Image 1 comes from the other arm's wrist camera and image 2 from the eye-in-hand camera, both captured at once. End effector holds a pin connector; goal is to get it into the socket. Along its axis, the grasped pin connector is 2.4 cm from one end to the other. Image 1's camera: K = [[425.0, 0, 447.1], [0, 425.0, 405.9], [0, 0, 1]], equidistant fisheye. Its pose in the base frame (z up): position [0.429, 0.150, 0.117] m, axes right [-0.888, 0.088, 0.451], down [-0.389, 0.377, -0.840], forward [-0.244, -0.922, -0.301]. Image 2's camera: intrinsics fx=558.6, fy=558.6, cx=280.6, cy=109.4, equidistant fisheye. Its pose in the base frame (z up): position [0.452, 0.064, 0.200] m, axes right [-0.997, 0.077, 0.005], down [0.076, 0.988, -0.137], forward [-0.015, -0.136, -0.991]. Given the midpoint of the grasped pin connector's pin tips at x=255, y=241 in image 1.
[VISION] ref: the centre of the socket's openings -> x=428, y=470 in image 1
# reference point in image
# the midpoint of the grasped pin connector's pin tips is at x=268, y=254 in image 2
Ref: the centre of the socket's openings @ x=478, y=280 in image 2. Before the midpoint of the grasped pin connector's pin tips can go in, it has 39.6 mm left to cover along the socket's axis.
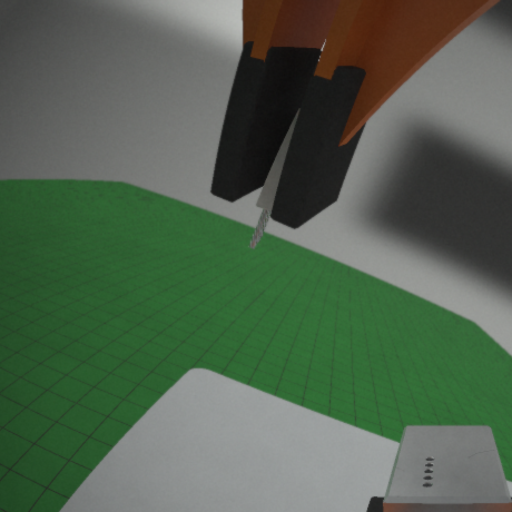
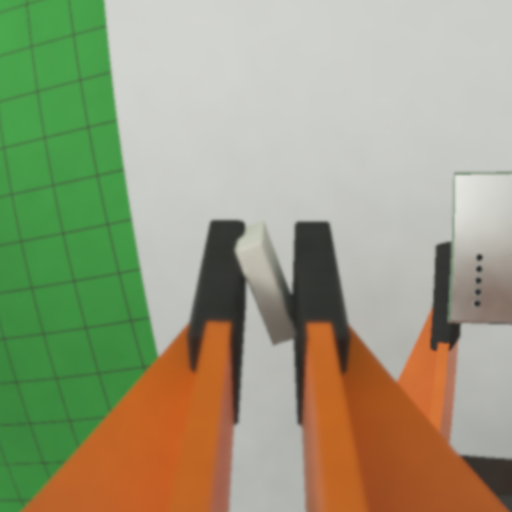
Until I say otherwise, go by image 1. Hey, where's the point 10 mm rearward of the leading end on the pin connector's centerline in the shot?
x=276, y=189
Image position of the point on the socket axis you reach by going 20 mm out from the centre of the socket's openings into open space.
x=426, y=352
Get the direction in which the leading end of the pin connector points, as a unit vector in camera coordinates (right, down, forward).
[-0.46, 0.80, 0.39]
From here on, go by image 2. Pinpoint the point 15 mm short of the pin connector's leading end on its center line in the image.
x=267, y=277
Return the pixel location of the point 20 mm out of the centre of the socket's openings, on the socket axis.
x=466, y=292
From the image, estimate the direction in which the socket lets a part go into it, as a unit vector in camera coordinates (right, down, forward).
[0.44, 0.19, 0.88]
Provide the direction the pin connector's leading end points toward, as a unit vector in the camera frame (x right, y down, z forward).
[-0.02, 0.04, 1.00]
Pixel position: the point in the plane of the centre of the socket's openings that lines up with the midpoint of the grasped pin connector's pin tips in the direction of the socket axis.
x=347, y=246
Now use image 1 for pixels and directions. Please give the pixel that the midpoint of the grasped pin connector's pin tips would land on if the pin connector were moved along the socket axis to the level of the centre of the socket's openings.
x=272, y=452
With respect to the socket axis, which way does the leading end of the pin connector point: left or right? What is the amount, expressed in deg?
24.1° left
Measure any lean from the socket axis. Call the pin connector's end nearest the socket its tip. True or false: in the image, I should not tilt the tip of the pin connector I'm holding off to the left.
True
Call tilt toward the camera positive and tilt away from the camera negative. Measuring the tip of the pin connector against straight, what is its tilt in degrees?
-16.6°
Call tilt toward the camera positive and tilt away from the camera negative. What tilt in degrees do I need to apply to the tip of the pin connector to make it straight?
+16.6°
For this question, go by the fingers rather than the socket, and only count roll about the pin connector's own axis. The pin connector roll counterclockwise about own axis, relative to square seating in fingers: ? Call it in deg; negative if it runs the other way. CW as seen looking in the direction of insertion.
20.5
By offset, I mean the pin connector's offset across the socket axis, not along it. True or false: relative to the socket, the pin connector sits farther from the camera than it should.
True
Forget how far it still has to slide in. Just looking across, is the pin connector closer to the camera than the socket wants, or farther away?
farther away
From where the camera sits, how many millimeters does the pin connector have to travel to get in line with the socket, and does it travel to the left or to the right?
28 mm, to the right
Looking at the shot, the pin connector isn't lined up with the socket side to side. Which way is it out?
Left
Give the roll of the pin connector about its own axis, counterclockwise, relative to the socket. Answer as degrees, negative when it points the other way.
20.5
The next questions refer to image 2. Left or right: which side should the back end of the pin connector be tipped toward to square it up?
Left
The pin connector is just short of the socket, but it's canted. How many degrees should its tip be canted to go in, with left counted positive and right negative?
-27.0°
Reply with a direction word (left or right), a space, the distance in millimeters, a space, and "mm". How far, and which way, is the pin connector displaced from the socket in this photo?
left 30 mm
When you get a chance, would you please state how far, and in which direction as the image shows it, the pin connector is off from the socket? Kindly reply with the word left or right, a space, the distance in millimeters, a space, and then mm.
left 30 mm
